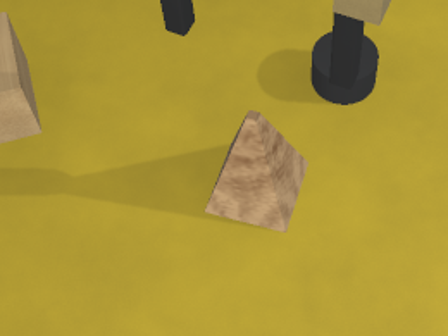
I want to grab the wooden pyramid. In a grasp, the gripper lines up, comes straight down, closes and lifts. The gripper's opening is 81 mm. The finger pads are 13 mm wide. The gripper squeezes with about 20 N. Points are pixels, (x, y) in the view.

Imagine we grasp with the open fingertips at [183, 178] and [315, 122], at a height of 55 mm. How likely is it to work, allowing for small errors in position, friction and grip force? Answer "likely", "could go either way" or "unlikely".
could go either way
